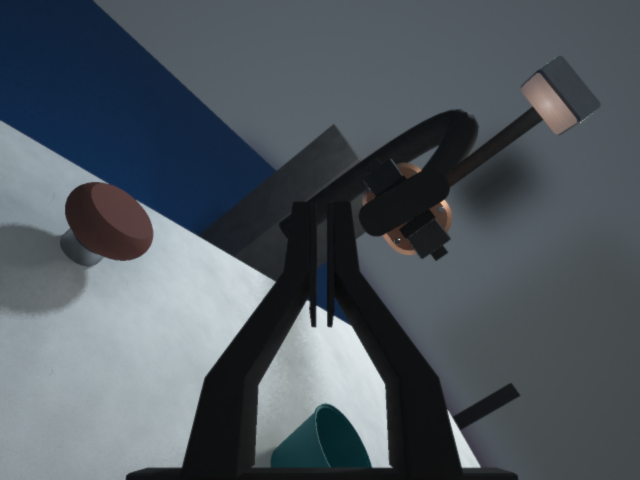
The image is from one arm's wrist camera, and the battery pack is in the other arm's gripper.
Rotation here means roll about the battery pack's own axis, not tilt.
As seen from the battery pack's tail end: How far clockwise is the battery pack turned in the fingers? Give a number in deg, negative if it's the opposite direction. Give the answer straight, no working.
-6

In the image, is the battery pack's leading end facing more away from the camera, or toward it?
Toward

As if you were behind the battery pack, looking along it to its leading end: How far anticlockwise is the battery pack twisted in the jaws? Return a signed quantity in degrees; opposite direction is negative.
6
